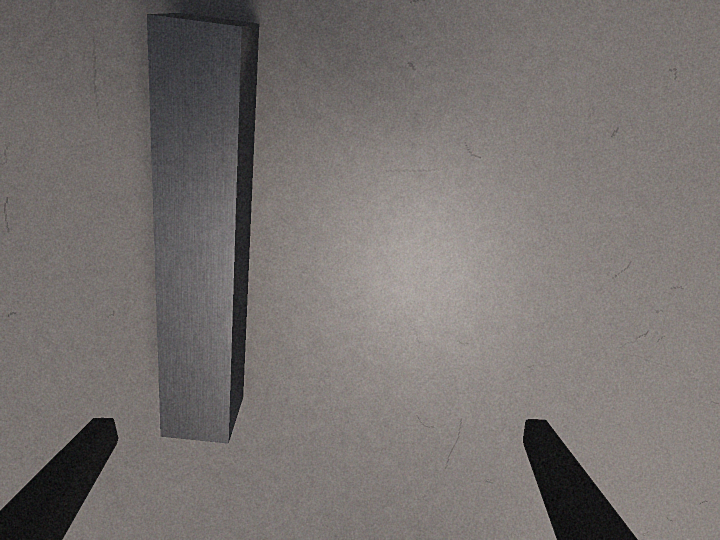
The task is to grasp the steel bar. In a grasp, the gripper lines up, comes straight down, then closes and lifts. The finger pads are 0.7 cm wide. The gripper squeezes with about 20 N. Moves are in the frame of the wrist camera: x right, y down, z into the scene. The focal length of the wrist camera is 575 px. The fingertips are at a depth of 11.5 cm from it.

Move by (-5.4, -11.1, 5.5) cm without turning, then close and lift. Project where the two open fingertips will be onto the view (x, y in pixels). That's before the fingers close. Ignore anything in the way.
(14, 4) and (288, 2)

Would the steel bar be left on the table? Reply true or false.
true
